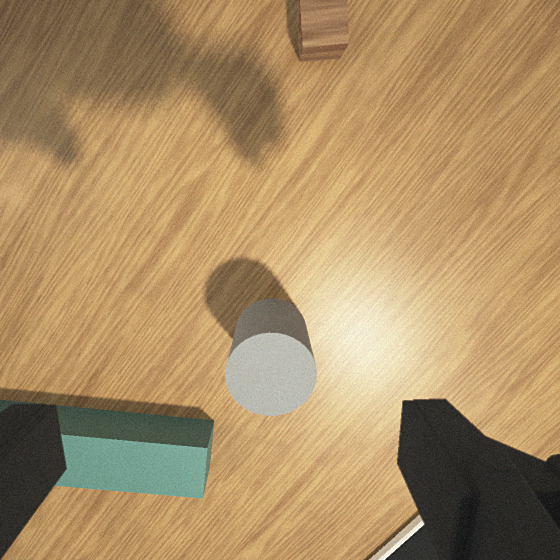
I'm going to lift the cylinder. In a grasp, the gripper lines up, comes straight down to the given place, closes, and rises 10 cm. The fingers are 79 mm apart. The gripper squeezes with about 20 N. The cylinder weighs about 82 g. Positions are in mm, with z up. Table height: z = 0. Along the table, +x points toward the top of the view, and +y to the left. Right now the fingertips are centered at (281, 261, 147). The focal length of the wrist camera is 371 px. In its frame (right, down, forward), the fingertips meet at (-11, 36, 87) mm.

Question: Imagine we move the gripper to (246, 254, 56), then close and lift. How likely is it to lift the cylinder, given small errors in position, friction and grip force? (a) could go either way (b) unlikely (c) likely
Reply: a
